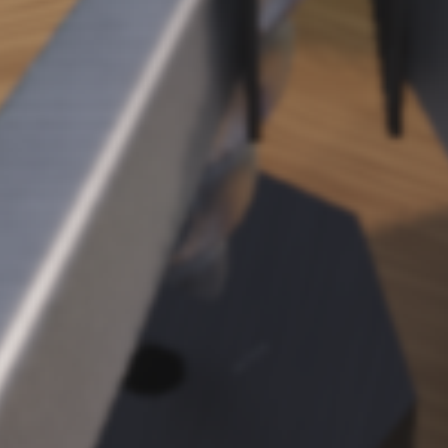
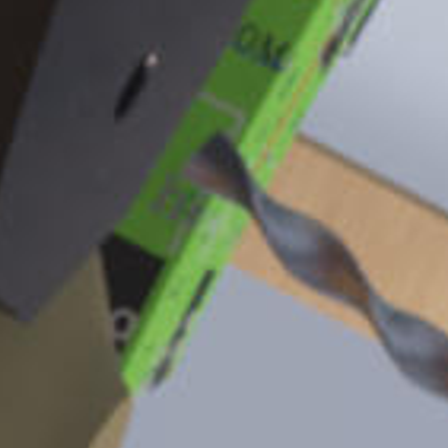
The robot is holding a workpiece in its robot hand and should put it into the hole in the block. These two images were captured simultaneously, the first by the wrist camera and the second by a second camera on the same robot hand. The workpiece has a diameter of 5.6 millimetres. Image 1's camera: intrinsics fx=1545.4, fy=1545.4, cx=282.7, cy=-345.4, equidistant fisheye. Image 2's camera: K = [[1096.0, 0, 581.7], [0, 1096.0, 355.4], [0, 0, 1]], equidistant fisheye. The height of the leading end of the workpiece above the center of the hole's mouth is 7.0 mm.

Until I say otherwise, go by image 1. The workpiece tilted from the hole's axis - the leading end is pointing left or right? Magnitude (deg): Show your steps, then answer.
Leading end at (190, 282)
30 mm back along its center line: (254, 61)
If it were straight, that would be at (172, 18)
The difference has a component of 76.9 px right
At about 13.36 px/mm, that's 76.9 / 13.36 = 5.8 mm
Its back end leans asin(5.8 / 30) = 11° that way, so its leading end points left
Answer: Left, 11°
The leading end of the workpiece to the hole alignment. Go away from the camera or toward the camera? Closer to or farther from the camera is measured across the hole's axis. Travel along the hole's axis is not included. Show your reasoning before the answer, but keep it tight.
Image 1: leading end at (190, 282), hole at (150, 367)
Image 2: leading end at (200, 150), hole at (134, 87)
Let g be the gap along the axis, d the offset away from image 1's camera, and s the offset to the right in image 1
s ≈ 4.2 mm
In image 1 it looks 7.3 mm out along the axis: 0.63 g + 0.78 d - 0.02 s = 7.3
In image 2 it looks 8.0 mm out along the axis: 0.97 g + 0.21 d + 0.1 s = 8.0
Solving: g = 7.0 mm, d = 3.8 mm
Answer: Toward
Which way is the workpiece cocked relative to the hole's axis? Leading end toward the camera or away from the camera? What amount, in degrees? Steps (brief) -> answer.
Leading end at (190, 282)
30 mm back along its center line: (254, 61)
If it were straight, that would be at (172, 18)
The difference has a component of 39.9 px toward the camera
At about 8.36 px/mm, that's 39.9 / 8.36 = 4.8 mm
Its back end leans asin(4.8 / 30) = 9° that way, so its leading end points away from the camera
Answer: Away, 9°
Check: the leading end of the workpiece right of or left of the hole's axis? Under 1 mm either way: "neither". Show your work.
Leading end at (190, 282), hole at (150, 367)
Gap along the axis ≈ 7.0 mm
Pushed straight in, it lands at (194, 332)
Its miss has a component of 47.0 px right
Scale that way ≈ 11.19 px/mm
Offset = 47.0 / 11.19 = 4.2 mm
Answer: Right
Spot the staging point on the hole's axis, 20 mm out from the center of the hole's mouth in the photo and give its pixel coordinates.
(134, 213)
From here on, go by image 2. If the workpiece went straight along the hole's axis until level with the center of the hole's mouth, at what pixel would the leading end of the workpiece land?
(134, 116)
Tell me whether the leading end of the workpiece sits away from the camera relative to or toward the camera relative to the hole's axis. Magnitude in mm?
Away, 5.2 mm
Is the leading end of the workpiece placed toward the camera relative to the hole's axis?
No
